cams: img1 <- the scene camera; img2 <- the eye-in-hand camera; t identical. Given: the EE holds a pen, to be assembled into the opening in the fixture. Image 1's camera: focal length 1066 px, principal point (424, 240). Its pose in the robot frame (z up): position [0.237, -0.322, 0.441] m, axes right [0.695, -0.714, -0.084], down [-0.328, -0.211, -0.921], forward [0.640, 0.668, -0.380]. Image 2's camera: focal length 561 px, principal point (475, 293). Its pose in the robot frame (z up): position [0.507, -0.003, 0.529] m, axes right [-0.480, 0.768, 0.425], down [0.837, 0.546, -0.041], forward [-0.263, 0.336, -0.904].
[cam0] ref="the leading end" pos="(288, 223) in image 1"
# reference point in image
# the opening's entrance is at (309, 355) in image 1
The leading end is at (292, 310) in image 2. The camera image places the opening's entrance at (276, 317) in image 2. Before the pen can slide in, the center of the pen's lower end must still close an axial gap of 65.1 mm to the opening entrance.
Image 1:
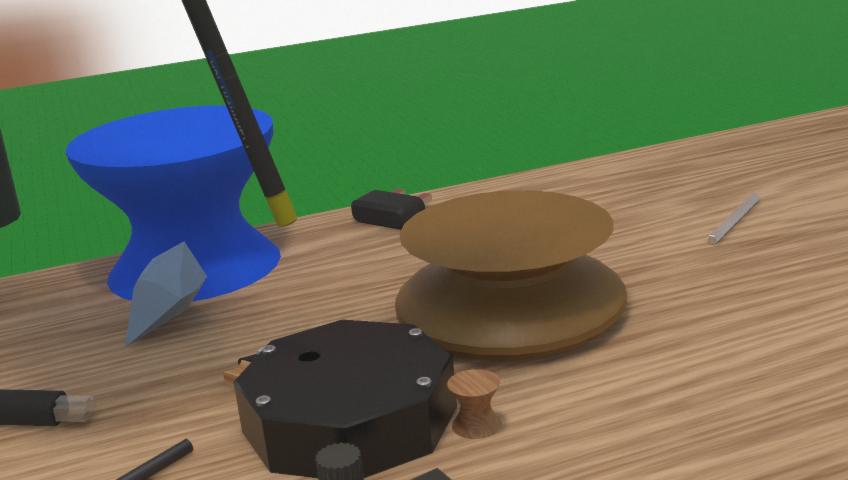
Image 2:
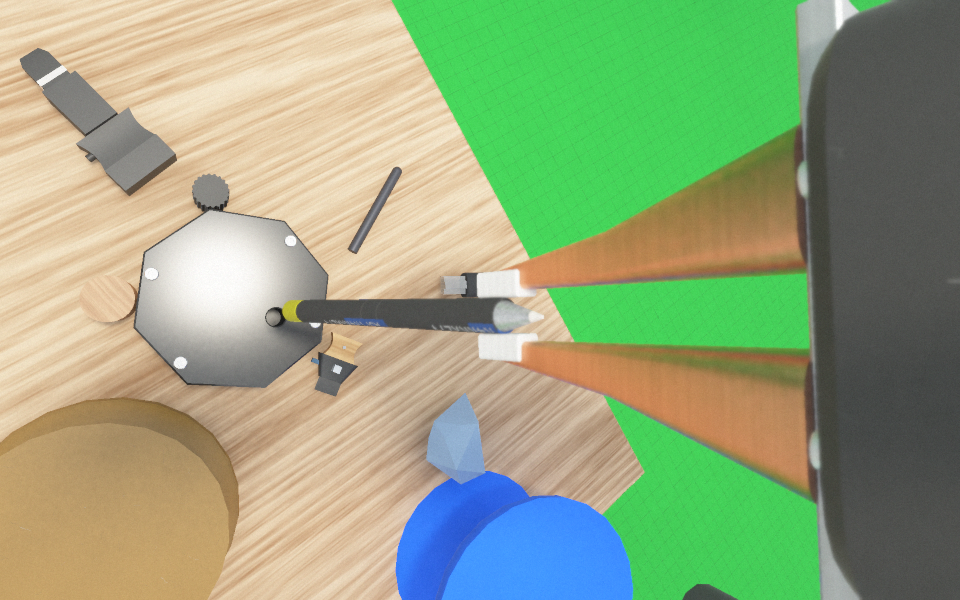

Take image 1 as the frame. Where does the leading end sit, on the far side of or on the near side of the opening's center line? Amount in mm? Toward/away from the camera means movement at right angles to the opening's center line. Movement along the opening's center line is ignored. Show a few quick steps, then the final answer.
Leading end at (288, 223), opening at (309, 355)
Gap along the axis ≈ 65.1 mm
Pushed straight in, it lands at (307, 358)
Its miss has a component of 2.6 px to the near side
Scale that way ≈ 1.05 px/mm
Offset = 2.6 / 1.05 = 2.5 mm
Answer: 2.5 mm to the near side
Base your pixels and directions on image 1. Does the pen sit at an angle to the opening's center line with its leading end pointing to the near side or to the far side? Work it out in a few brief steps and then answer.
If it were straight, the pen would be seen about 69° from end-on
It's seen about 77° from end-on
Its tail end leans 77 - 69 = 8° to the far side, so its leading end points to the near side
Answer: near side
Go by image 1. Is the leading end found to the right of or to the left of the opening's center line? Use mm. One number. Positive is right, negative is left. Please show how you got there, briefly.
Leading end at (288, 223), opening at (309, 355)
Gap along the axis ≈ 65.1 mm
Pushed straight in, it lands at (307, 358)
Its miss has a component of 2.0 px left
Scale that way ≈ 2.25 px/mm
Offset = 2.0 / 2.25 = 0.9 mm
Answer: -0.9
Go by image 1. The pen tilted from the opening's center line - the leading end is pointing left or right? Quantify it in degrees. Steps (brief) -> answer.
Leading end at (288, 223)
50 mm back along its center line: (241, 113)
If it were straight, that would be at (271, 109)
The difference has a component of 30.6 px left
At about 2.48 px/mm, that's 30.6 / 2.48 = 12.3 mm
Its tail end leans asin(12.3 / 50) = 14° that way, so its leading end points right
Answer: 14 degrees right
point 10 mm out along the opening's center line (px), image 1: (306, 335)
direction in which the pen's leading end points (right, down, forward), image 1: [0.34, 0.89, 0.28]
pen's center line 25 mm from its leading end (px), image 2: (318, 311)
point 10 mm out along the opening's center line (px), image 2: (278, 317)
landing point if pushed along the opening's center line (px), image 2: (276, 312)
